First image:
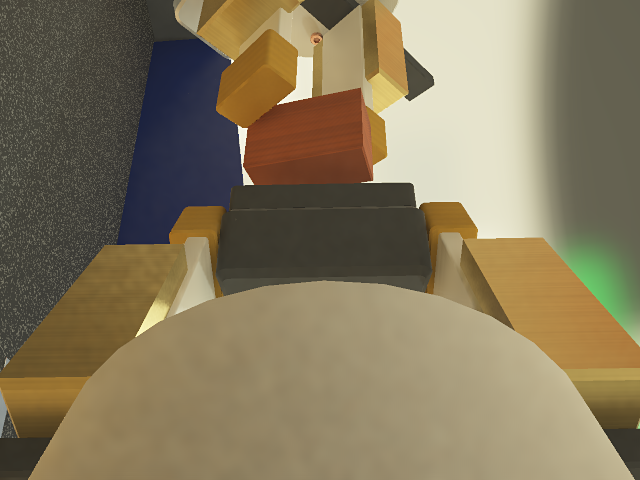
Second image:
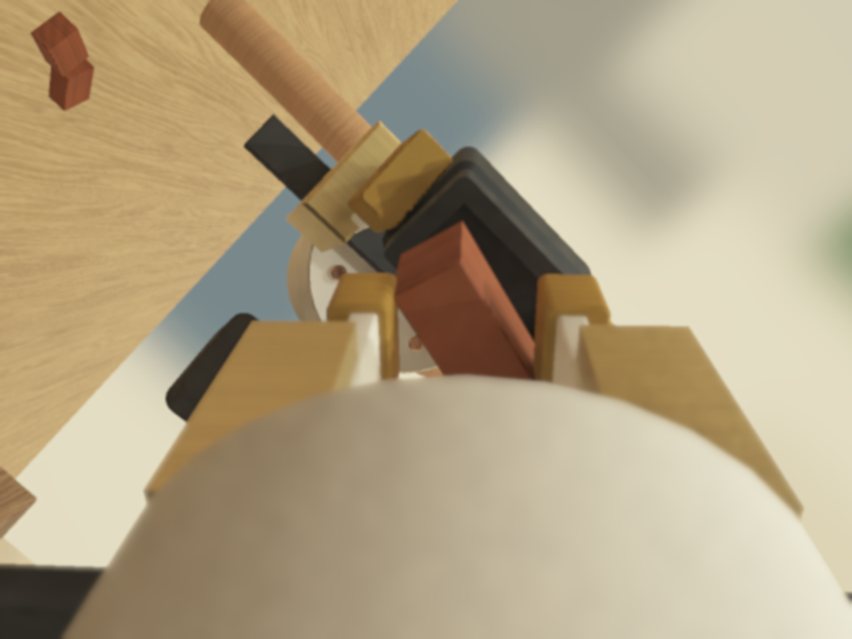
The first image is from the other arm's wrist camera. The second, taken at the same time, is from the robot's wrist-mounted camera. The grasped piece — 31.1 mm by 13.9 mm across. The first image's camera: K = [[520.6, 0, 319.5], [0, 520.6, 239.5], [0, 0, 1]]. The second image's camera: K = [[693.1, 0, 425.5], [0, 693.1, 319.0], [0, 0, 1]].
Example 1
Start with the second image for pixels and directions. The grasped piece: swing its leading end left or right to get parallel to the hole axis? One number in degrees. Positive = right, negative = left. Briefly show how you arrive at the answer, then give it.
Leading end at (470, 300)
20 mm back along its center line: (470, 346)
If it were straight, that would be at (466, 346)
The difference has a component of 3.4 px right
At about 5.64 px/mm, that's 3.4 / 5.64 = 0.6 mm
Its rear end leans asin(0.6 / 20) = 2° that way, so its leading end points left
So: +2
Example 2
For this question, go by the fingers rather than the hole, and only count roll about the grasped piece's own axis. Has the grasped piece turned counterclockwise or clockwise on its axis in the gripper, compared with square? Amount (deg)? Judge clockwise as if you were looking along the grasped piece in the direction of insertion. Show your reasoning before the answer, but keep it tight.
Across its leading end, its midline runs from (442, 314) to (498, 285)
Square in the fingers, that would run from (438, 300) to (502, 300)
So it's rolled about 30° counterclockwise
So: 30° counterclockwise
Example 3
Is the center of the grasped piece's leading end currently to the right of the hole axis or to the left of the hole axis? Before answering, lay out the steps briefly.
Leading end at (470, 300), hole at (490, 283)
Gap along the axis ≈ 10.7 mm
Pushed straight in, it lands at (471, 280)
Its miss has a component of 19.1 px left
Scale that way ≈ 4.62 px/mm
Offset = 19.1 / 4.62 = 4.1 mm
So: left
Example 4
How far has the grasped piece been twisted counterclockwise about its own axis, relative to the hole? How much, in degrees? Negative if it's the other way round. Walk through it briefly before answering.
Across its leading end, its midline runs from (442, 314) to (498, 285)
Matched to the hole, that would run from (447, 320) to (493, 279)
So it's rolled about 15° clockwise
So: -15
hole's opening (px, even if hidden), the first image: (322, 214)
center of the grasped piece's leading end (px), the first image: (309, 174)
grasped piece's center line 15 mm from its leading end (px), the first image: (310, 132)
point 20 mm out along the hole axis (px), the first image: (321, 153)
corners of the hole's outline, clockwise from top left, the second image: (409, 254), (464, 203), (570, 311), (514, 355)
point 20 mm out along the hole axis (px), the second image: (490, 323)
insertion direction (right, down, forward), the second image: [0.09, -0.43, 0.90]
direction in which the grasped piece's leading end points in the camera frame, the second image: [0.06, -0.44, 0.90]
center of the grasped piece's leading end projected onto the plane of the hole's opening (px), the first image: (309, 209)
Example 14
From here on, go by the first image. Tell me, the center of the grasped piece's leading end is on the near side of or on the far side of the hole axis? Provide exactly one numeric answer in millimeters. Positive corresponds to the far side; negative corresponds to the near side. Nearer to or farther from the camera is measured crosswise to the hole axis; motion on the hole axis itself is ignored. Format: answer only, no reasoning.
-2.5
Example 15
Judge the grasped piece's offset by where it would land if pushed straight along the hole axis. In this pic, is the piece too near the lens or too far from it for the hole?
Too near
